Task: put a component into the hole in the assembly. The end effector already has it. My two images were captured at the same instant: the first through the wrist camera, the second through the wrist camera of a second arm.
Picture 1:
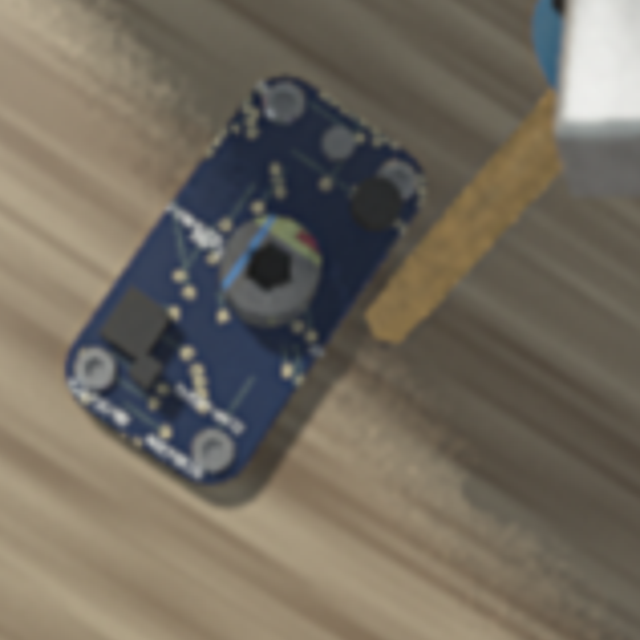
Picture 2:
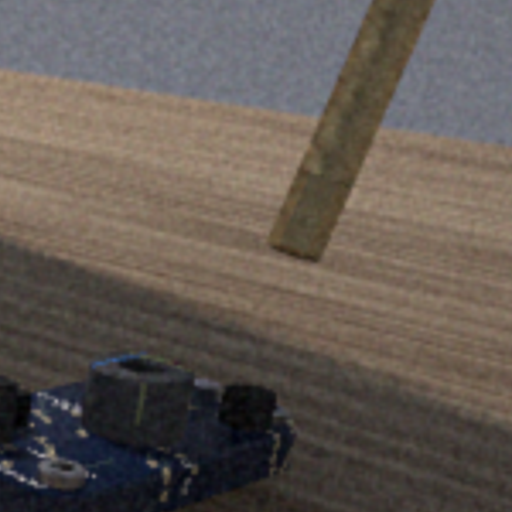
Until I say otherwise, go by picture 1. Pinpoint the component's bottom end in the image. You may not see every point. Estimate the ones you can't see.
[388, 321]

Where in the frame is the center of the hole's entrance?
[270, 266]

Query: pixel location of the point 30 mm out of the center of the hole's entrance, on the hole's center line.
[278, 225]

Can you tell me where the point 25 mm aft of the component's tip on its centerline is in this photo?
[452, 246]

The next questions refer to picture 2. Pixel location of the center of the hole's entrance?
[142, 366]

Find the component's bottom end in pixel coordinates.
[291, 254]

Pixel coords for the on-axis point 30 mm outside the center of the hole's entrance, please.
[179, 156]

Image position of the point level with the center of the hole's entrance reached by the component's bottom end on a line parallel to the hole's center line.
[260, 405]

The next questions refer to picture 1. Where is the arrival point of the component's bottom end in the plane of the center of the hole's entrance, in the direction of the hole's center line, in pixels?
[374, 341]

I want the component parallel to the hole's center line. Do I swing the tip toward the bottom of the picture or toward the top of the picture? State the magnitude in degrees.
14.2° up

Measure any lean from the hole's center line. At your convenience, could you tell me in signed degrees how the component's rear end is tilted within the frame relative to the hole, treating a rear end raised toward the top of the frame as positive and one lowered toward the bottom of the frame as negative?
+14.2°

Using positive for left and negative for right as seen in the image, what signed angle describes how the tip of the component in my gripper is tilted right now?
13.0°

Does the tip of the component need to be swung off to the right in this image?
Yes.

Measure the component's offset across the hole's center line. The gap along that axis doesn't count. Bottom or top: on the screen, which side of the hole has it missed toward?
bottom
